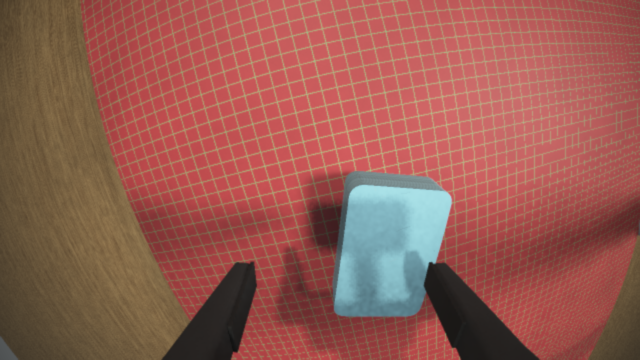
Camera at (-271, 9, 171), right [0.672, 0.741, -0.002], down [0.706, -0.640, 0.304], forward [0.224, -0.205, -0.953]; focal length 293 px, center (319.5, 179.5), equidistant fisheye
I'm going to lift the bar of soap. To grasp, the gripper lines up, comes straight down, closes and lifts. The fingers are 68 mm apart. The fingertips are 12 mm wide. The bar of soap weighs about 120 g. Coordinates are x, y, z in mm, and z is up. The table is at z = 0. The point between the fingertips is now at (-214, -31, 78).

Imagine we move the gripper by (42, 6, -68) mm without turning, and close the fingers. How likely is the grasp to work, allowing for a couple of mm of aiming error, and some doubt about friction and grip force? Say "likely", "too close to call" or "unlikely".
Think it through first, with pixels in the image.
Open fingertips: (331, 247) and (433, 245)
Their height above the table: 10 mm
Way in: clear.
The fingers overlap it by 17 mm from their tips.
Width at the pads: 60 mm
Once gripped, the pads press on it head-on.
Weight: about 120 g
Center of mass: (386, 249), 0 mm horizontally from the middle of where it's gripped
The pads can hold that.
Answer: likely
